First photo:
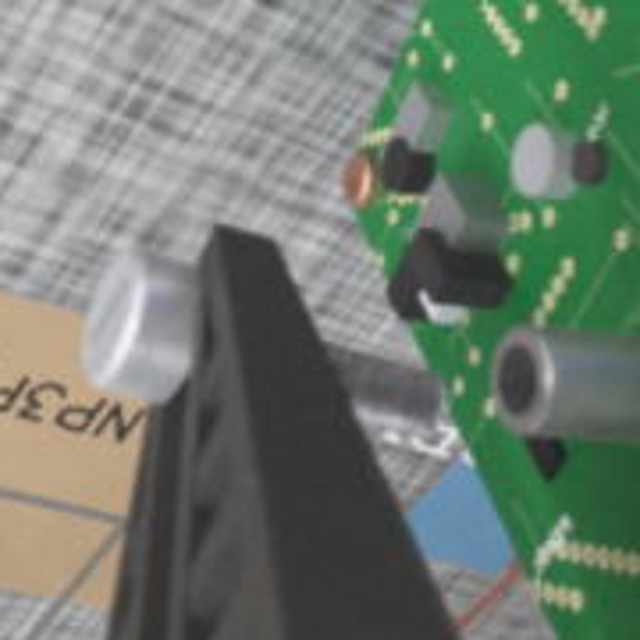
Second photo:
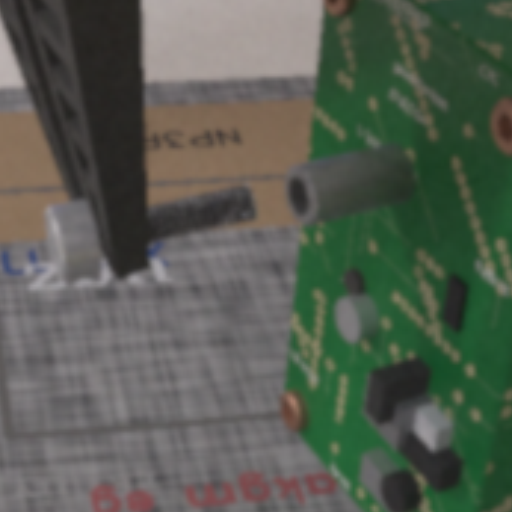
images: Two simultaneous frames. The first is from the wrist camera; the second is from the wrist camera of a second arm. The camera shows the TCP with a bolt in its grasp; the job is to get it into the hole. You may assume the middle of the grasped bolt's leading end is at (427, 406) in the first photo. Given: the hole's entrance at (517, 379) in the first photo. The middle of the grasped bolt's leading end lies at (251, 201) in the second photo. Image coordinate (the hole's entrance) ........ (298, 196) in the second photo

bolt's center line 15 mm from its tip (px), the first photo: (243, 353)
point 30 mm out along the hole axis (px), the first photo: (134, 355)
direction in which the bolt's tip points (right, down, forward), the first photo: [0.89, 0.32, 0.33]
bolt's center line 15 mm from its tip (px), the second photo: (134, 228)
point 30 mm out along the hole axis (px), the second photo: (79, 246)
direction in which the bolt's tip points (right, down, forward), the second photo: [0.94, -0.18, 0.30]
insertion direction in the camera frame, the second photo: [0.87, -0.15, 0.48]
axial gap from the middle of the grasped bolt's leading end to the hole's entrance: 7.7 mm
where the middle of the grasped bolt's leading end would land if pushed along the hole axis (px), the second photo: (305, 189)
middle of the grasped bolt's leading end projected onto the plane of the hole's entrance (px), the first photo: (519, 411)

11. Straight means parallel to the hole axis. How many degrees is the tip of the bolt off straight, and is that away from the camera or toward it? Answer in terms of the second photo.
11°, toward the camera

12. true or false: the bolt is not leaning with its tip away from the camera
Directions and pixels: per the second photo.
true

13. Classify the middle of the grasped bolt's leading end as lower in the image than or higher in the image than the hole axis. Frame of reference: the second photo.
higher

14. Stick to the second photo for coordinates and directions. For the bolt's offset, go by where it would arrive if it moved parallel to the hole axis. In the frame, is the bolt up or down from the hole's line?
It's up from the line in the frame.

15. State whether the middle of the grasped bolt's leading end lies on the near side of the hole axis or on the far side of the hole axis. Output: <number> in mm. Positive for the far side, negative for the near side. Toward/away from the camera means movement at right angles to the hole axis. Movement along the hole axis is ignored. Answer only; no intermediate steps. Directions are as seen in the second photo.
-2.2

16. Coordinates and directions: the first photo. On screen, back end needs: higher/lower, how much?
Lower, 11°

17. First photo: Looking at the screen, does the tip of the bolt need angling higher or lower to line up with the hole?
Higher
